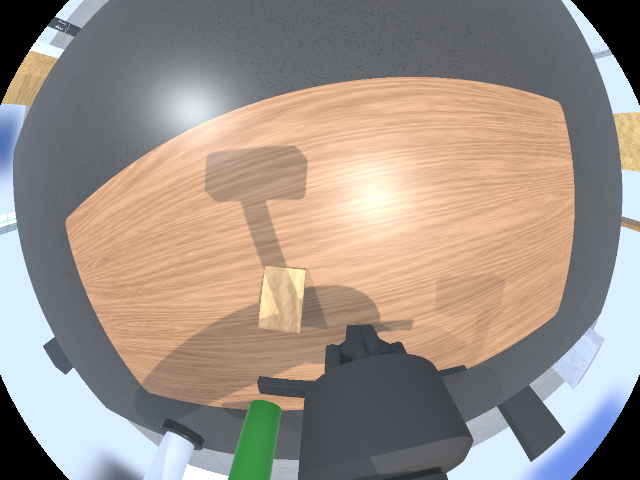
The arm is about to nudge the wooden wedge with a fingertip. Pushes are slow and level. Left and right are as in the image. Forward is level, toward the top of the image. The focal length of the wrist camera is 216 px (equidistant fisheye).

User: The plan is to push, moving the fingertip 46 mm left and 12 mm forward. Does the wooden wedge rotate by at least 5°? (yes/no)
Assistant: yes

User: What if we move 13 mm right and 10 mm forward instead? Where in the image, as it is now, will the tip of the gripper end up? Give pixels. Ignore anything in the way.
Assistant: [378, 319]

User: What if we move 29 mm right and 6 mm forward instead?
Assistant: [397, 322]
